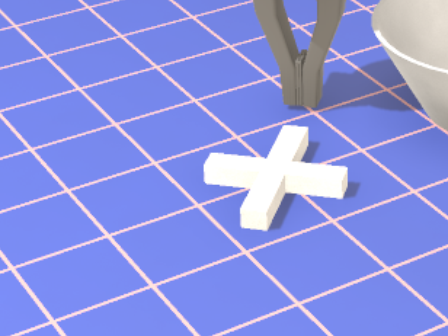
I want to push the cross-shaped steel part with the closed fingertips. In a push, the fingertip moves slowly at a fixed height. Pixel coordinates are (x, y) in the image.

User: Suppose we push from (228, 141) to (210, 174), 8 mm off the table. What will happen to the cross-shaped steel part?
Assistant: It slides, and turns counterclockwise by about 30° (seen from above).
